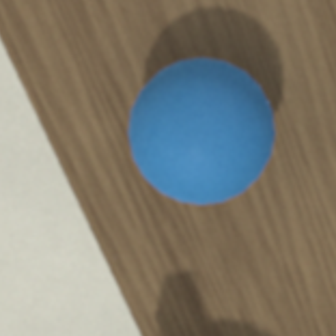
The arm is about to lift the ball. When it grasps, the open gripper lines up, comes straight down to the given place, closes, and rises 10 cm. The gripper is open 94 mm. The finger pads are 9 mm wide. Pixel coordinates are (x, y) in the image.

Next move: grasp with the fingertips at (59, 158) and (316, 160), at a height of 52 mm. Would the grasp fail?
Yes.
